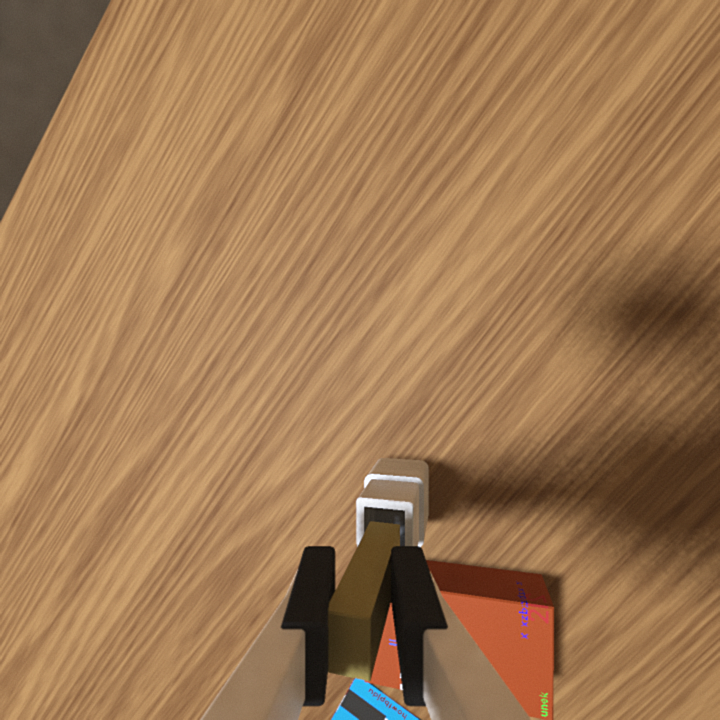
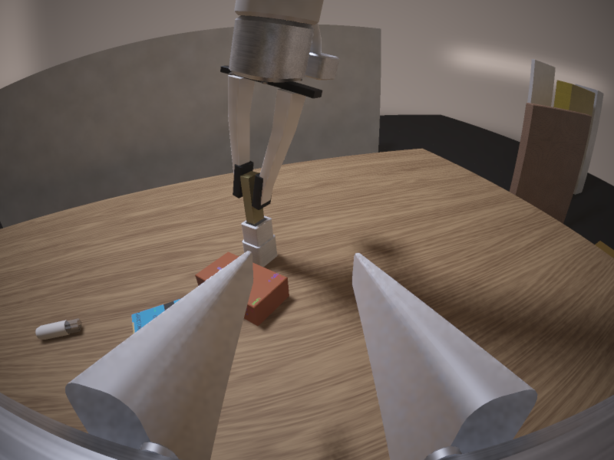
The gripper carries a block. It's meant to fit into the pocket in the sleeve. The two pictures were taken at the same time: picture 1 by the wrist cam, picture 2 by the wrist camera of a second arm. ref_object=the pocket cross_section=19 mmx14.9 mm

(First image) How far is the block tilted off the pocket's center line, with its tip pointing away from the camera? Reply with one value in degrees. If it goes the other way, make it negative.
0

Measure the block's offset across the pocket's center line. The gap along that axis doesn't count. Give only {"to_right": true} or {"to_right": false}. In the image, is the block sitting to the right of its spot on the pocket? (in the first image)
{"to_right": true}

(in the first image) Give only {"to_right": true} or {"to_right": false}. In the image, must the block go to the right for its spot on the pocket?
{"to_right": false}

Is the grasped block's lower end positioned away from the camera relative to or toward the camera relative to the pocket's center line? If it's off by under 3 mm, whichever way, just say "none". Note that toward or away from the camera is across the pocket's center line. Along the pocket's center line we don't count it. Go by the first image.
none

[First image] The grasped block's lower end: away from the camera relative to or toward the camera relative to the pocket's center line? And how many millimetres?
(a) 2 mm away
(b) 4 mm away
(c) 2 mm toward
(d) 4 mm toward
a

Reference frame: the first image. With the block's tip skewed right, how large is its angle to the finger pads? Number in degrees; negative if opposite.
14
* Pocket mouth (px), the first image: [384, 534]
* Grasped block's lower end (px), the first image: [385, 543]
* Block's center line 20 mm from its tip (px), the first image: [373, 575]
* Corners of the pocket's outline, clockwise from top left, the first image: [364, 506], [405, 510], [405, 563], [364, 558]
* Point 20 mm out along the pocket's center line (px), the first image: [372, 564]
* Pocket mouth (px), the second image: [256, 220]
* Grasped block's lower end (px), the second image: [255, 219]
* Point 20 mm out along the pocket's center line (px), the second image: [254, 202]
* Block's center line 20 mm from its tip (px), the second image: [253, 201]
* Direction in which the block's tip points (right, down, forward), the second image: [0.03, 0.86, 0.52]
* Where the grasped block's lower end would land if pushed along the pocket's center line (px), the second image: [255, 221]
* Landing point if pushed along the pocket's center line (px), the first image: [386, 540]
